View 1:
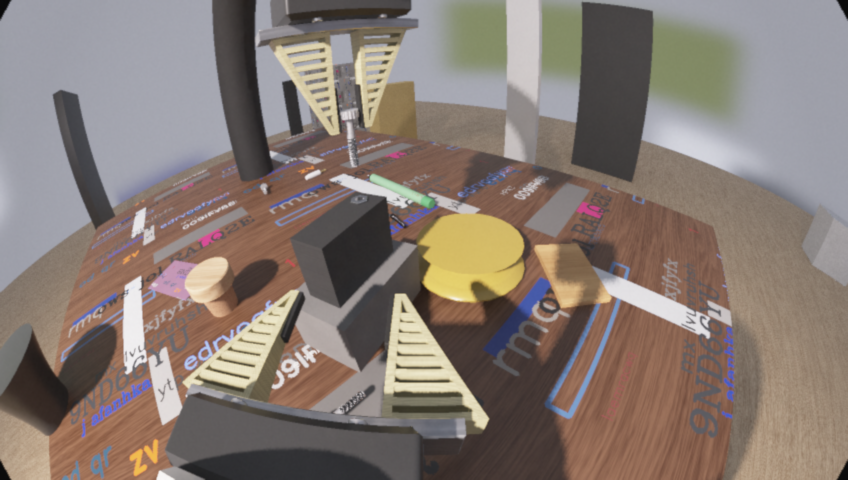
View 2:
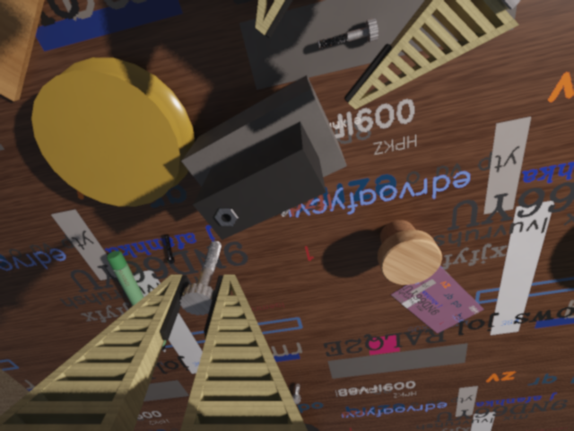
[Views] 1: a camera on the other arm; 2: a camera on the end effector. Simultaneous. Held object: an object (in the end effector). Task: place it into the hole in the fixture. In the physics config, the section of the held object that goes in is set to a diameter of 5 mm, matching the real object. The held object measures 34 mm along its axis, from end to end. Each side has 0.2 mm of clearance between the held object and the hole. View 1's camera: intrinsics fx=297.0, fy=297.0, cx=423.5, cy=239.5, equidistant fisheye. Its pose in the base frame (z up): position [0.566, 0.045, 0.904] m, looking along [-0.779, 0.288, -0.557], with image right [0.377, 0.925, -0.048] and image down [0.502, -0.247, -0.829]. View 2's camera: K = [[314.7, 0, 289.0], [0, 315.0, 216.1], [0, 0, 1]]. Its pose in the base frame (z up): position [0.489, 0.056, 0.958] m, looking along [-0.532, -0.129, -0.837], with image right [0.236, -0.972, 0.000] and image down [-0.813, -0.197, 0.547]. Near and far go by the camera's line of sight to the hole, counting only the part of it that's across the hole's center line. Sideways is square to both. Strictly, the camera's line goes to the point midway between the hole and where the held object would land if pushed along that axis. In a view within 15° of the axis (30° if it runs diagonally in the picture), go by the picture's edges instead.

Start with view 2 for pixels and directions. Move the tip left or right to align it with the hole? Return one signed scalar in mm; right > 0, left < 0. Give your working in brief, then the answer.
Tip at x=215, y=245, hole at x=226, y=218
Gap along the axis ≈ 21.9 mm
Pushed straight in, it lands at x=224, y=218
Its miss has a component of 1.9 px left
Scale that way ≈ 2.02 px/mm
Offset = 1.9 / 2.02 = 0.9 mm
So: 0.9
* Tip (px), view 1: x=355, y=165
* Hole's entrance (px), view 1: x=359, y=198
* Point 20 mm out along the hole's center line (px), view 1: x=354, y=168
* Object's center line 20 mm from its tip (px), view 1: x=350, y=133
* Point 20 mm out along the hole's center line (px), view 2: x=218, y=242
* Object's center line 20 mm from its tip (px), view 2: x=205, y=277
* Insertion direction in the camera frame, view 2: [0.00, -0.55, 0.84]
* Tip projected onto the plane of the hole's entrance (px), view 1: x=360, y=198
